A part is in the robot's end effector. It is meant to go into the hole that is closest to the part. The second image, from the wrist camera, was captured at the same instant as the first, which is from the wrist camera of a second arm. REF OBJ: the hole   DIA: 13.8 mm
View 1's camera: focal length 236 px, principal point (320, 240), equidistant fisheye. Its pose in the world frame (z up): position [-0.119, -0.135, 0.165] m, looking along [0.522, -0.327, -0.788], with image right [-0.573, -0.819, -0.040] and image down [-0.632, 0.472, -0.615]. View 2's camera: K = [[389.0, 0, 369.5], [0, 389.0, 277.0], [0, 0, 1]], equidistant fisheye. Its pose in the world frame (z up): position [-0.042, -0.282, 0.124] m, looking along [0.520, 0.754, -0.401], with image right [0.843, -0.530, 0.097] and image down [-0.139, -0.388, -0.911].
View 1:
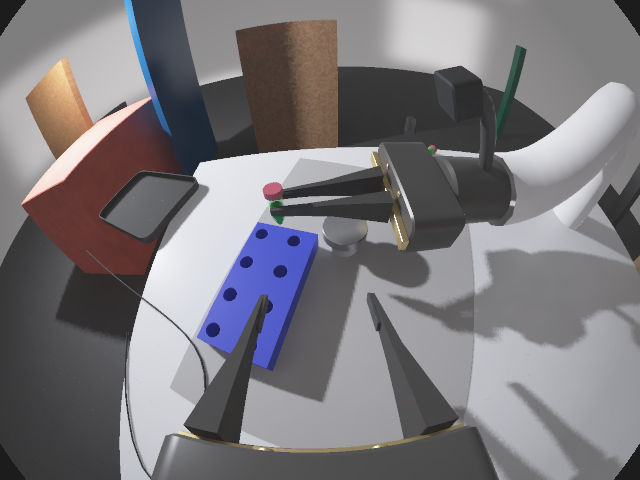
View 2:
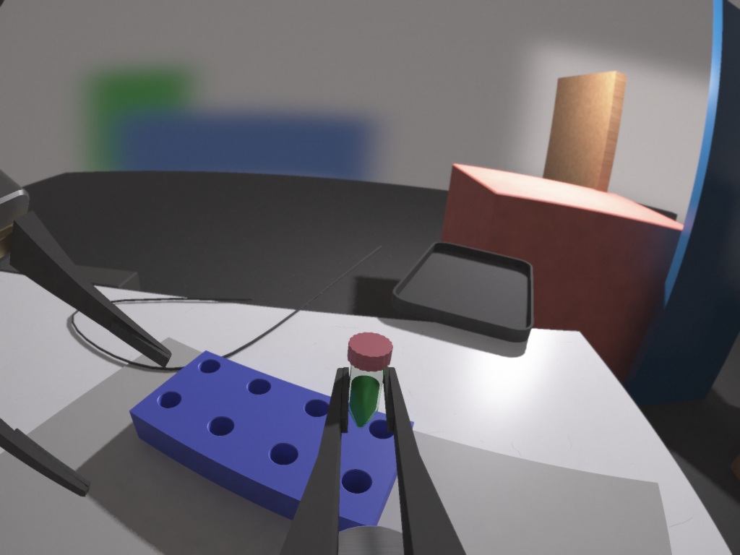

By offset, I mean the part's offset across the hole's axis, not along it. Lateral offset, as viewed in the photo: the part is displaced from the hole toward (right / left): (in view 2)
Left
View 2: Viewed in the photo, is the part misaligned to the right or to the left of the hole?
Left
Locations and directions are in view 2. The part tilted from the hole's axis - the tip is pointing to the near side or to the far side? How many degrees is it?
0°
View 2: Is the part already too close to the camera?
No
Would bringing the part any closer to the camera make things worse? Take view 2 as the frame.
No
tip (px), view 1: (280, 223)
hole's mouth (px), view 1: (294, 240)
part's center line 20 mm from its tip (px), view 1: (277, 208)
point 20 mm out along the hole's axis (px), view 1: (291, 228)
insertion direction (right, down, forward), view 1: [0.04, 0.61, 0.79]
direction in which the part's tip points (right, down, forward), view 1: [0.04, 0.62, 0.78]
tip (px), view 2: (360, 426)
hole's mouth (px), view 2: (356, 481)
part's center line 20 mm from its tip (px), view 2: (364, 391)
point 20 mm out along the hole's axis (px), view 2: (359, 454)
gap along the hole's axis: 28.3 mm
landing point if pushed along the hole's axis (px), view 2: (355, 465)
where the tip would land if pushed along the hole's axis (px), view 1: (285, 242)
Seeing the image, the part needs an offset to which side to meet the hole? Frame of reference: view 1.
The right
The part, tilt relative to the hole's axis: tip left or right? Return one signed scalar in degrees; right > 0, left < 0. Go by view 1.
0
